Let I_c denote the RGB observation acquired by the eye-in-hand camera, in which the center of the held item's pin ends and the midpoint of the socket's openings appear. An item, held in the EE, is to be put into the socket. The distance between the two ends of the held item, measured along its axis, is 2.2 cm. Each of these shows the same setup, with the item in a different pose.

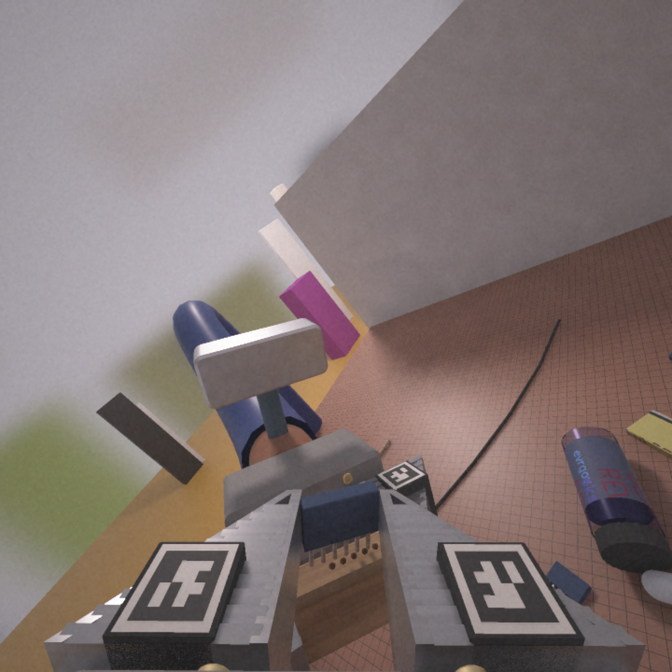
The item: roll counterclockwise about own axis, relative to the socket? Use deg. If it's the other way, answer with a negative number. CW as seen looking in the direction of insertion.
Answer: 0.9
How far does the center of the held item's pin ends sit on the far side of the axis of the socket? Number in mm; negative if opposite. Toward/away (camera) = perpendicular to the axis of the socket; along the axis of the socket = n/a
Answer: -1
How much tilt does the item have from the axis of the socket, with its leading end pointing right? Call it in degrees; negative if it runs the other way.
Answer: -10.7
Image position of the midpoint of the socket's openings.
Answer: [359, 553]
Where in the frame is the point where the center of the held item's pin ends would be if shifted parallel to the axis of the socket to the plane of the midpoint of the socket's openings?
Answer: [342, 562]

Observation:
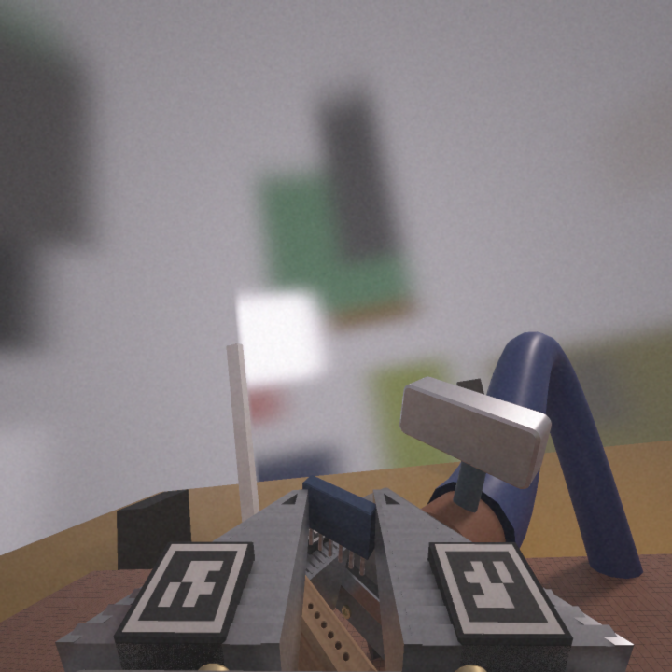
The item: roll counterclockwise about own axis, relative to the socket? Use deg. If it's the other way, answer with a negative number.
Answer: 19.1
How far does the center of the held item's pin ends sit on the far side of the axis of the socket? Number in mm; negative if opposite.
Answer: 1
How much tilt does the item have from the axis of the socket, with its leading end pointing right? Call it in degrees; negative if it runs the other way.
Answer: 0.0
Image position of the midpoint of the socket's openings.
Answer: [327, 629]
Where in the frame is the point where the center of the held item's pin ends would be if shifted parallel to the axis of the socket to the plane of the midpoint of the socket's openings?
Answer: [331, 625]

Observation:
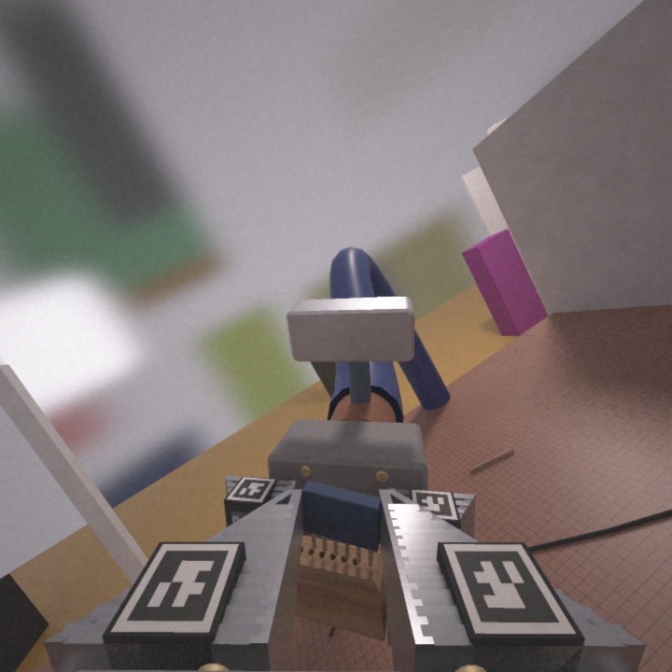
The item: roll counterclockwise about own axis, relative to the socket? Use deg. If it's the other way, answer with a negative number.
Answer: -3.0
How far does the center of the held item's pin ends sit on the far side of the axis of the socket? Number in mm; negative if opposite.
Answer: -2
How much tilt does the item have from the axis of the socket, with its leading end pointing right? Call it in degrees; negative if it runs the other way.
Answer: -6.9
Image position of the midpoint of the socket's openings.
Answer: [327, 555]
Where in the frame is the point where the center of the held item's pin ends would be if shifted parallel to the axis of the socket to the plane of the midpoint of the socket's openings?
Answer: [341, 558]

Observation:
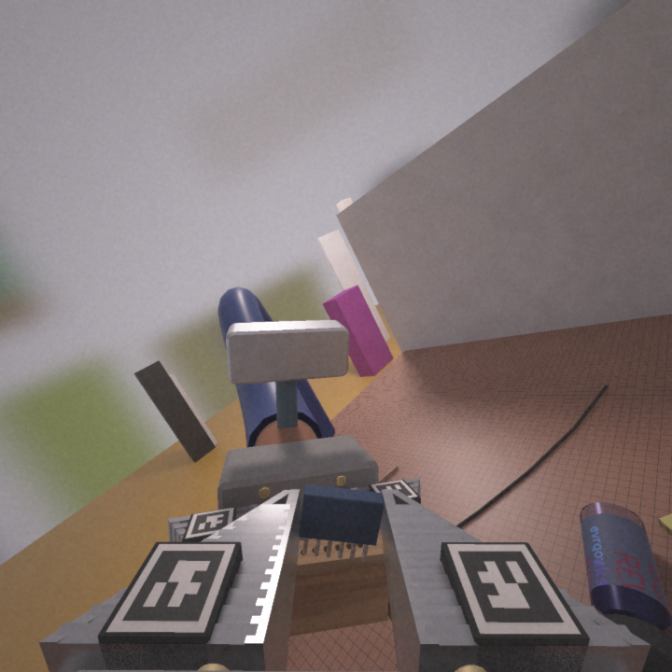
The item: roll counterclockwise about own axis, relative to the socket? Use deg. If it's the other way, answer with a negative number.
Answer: -8.2
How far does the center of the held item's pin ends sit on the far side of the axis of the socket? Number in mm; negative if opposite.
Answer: -4
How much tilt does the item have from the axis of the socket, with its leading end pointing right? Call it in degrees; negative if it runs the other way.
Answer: -7.8
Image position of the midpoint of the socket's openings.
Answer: [332, 548]
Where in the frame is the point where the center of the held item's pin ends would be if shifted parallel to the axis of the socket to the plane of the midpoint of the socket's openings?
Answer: [334, 559]

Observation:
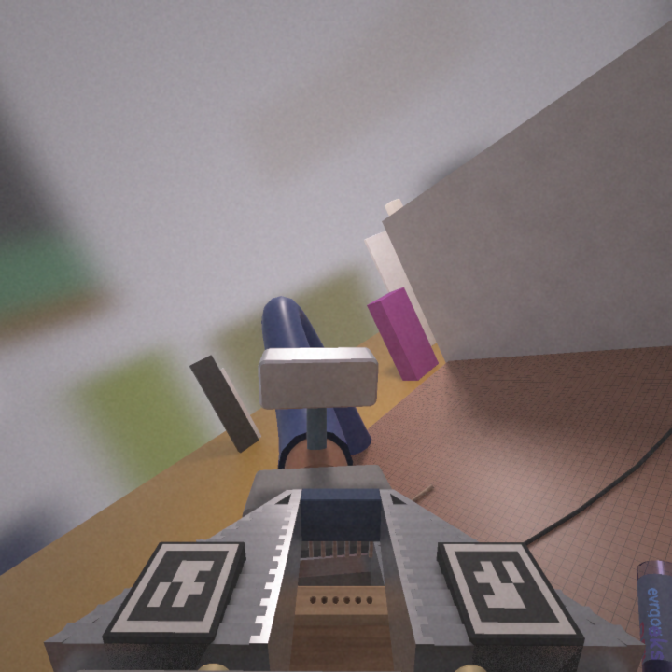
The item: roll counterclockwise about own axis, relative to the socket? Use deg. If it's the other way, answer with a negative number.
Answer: 0.0
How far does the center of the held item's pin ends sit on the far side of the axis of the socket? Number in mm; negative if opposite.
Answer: 0
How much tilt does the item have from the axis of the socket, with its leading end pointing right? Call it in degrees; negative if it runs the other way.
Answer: 0.0
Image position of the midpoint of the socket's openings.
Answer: [341, 600]
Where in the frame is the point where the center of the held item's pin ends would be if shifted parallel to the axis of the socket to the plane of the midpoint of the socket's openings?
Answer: [341, 600]

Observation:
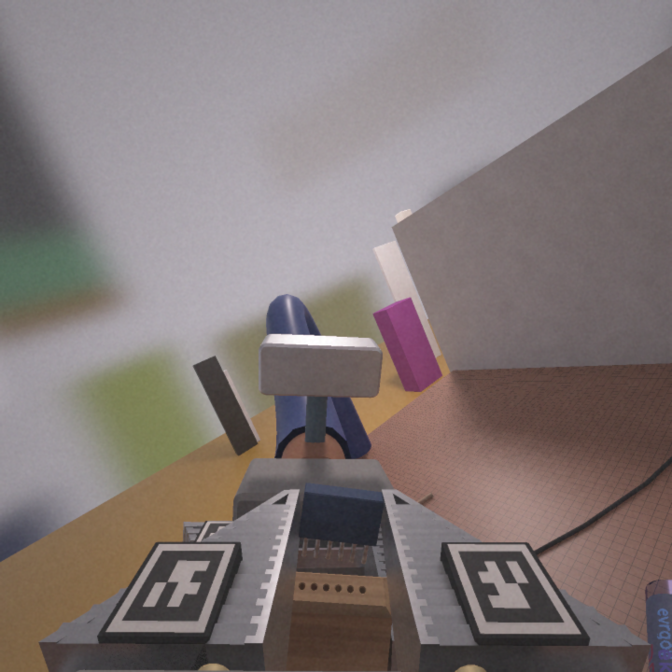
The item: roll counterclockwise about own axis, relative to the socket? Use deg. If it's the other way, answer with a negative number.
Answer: 1.5
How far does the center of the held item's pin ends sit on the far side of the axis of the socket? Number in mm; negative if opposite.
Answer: 3
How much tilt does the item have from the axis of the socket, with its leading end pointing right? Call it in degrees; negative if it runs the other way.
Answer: -5.7
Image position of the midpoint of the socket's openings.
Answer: [332, 588]
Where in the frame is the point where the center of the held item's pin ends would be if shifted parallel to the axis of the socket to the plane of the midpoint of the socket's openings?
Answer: [332, 578]

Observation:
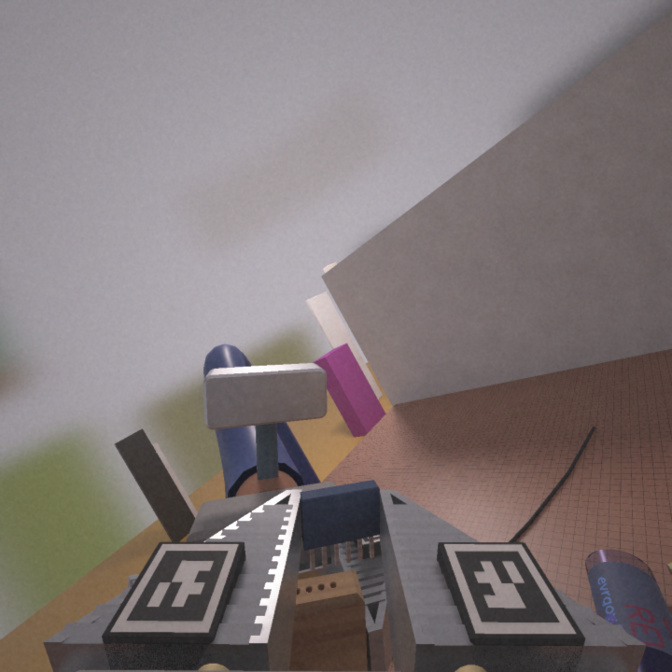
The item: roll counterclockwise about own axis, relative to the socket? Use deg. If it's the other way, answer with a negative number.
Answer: 3.5
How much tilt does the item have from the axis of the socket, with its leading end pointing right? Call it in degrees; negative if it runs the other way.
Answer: 0.0
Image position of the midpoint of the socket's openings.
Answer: [303, 590]
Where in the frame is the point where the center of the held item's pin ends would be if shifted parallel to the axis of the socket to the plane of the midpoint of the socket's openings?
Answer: [343, 586]

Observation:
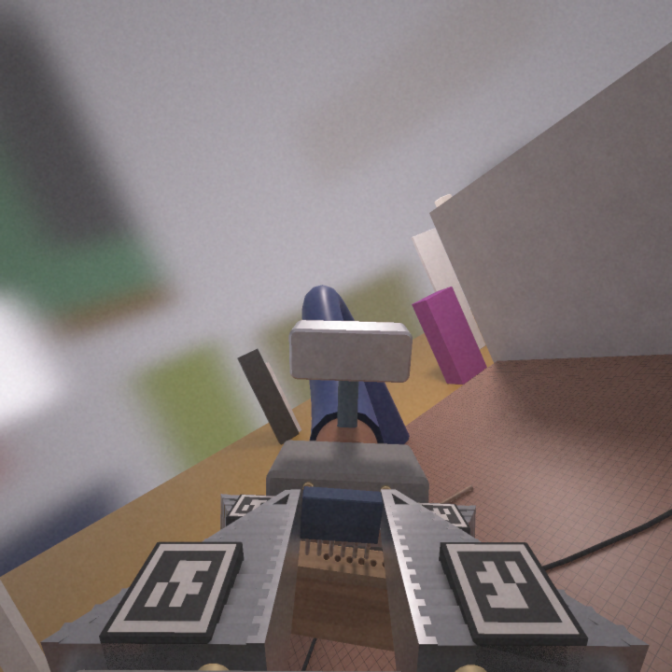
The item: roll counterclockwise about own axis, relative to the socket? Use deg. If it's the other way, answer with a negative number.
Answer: 8.0
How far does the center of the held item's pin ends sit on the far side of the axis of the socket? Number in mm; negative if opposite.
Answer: 0
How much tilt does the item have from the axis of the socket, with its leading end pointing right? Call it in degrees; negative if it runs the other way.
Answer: -5.1
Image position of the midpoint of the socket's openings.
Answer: [355, 560]
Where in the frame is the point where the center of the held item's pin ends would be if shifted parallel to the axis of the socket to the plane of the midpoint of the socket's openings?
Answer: [336, 559]
